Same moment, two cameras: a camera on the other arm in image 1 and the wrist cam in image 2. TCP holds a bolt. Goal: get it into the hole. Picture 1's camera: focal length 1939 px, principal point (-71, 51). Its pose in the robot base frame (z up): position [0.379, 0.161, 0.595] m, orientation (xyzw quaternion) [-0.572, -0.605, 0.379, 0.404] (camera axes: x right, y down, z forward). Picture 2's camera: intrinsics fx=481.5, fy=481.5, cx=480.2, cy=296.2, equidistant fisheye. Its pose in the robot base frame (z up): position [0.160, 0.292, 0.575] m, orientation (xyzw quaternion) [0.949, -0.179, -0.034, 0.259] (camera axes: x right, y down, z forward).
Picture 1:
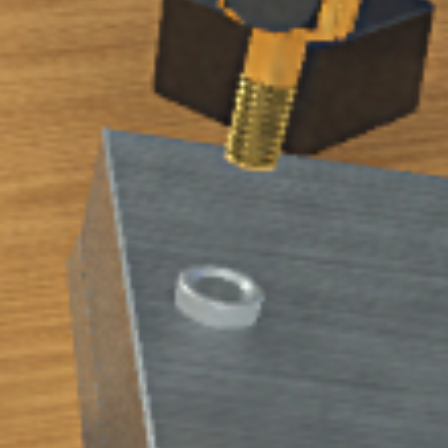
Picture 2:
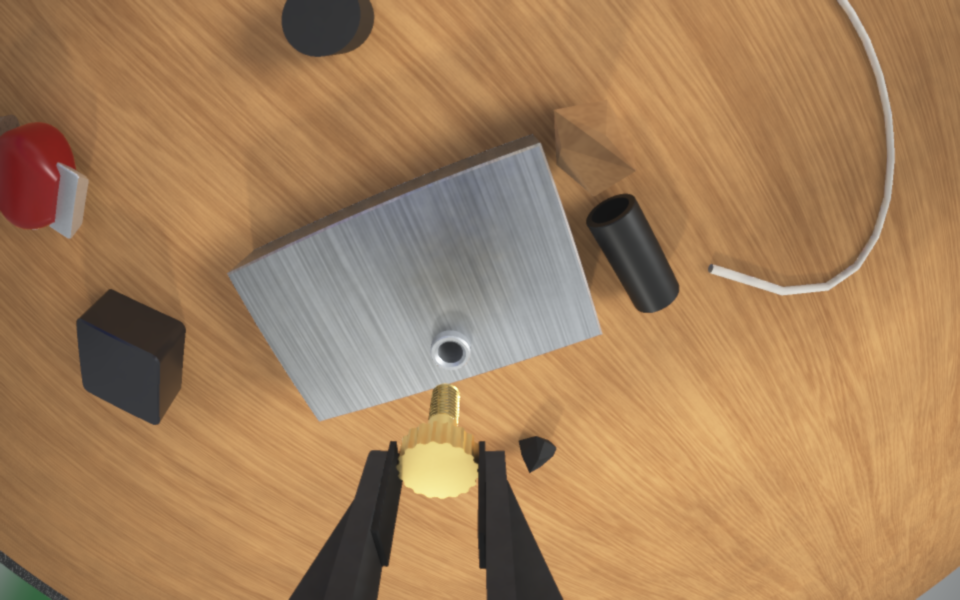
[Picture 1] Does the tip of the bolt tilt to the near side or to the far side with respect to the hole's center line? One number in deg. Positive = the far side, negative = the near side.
0
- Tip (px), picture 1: (250, 159)
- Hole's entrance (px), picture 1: (221, 284)
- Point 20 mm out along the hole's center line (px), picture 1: (249, 166)
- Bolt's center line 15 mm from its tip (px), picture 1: (272, 66)
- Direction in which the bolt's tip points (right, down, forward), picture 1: [-0.15, 0.91, 0.38]
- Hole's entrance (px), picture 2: (450, 353)
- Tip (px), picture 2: (445, 393)
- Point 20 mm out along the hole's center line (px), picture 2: (446, 391)
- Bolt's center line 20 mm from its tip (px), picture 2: (440, 442)
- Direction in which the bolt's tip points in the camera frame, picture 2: [0.00, -0.43, 0.90]
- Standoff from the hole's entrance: 21.1 mm
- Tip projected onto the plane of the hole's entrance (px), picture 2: (450, 353)
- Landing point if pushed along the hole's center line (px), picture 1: (221, 284)
